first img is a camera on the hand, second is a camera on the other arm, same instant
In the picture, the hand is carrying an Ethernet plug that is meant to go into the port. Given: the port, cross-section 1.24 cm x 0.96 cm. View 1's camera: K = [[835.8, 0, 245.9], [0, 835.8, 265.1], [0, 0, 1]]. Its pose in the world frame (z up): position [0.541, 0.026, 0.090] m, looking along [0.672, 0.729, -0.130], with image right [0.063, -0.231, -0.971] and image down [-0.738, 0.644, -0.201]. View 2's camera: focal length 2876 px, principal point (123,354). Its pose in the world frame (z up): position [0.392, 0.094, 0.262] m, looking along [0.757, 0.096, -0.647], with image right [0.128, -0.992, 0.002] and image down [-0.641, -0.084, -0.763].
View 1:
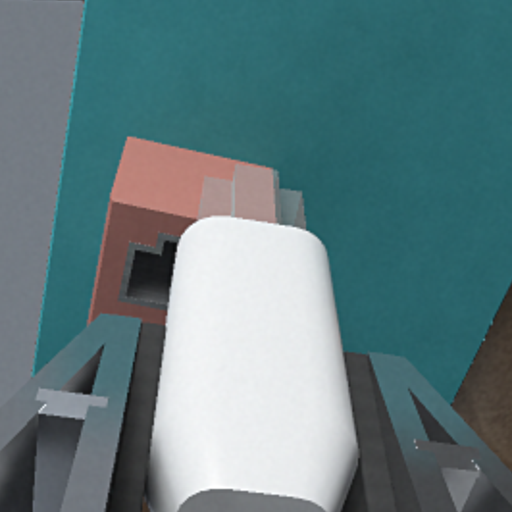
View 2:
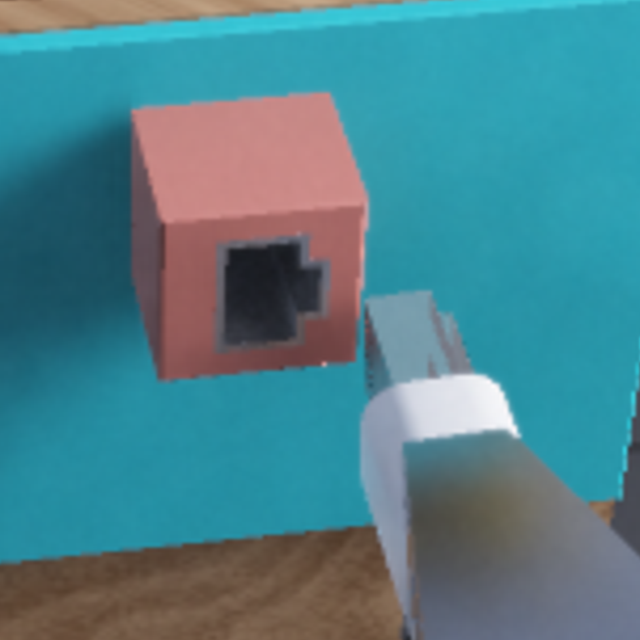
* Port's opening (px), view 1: (178,282)
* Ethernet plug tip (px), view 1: (248,207)
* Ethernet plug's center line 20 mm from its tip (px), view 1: (248,303)
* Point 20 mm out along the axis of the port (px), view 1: (165,384)
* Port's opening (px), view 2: (261,294)
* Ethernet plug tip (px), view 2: (396,337)
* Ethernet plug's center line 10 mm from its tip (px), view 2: (418,402)
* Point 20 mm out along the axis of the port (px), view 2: (301,427)
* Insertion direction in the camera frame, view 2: [-0.15, -0.64, 0.75]
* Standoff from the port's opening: 1.5 mm
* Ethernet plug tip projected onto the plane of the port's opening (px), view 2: (393,327)
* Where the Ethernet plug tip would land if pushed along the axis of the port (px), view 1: (248,201)
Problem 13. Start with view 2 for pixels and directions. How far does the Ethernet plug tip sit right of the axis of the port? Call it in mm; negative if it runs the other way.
11.3
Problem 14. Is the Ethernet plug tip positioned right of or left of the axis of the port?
Right
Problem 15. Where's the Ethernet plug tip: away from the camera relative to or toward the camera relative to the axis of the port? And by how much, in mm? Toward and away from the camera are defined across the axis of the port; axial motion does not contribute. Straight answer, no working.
Away, 9.5 mm
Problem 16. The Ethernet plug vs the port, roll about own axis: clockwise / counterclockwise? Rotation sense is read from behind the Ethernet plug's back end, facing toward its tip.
Counterclockwise
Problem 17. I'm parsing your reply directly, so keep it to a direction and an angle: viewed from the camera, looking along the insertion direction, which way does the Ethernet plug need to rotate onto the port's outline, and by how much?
clockwise 4°
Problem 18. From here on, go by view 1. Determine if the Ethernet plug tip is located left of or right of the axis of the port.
Right
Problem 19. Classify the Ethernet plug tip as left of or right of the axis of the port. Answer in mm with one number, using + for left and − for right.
-8.1
